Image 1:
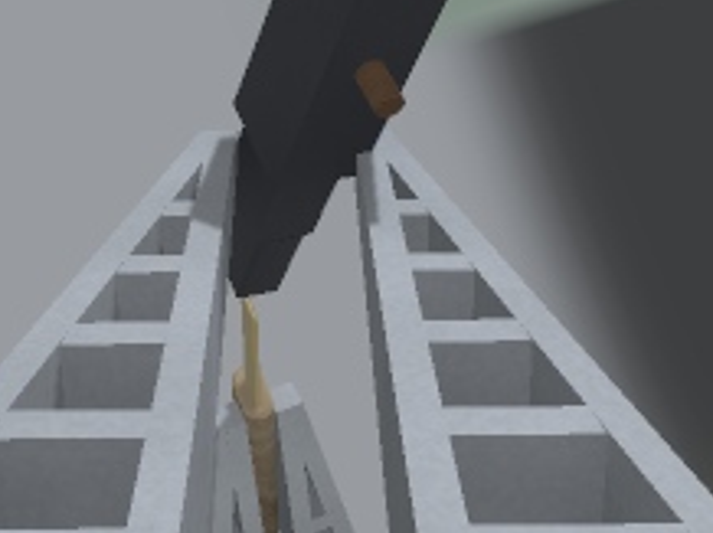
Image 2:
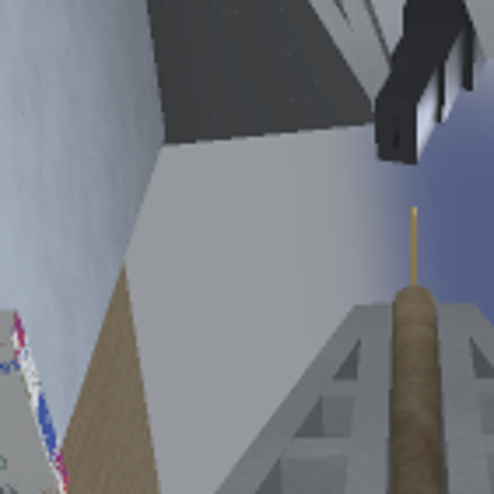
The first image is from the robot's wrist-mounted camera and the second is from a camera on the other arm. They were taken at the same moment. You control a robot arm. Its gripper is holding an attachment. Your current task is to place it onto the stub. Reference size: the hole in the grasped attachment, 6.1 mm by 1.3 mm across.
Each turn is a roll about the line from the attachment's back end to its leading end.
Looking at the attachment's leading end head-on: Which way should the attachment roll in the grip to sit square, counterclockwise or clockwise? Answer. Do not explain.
counterclockwise
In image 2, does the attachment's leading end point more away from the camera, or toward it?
toward
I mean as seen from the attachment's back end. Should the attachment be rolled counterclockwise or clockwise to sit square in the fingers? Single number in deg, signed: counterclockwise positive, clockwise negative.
-23.3
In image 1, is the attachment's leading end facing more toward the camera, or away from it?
away
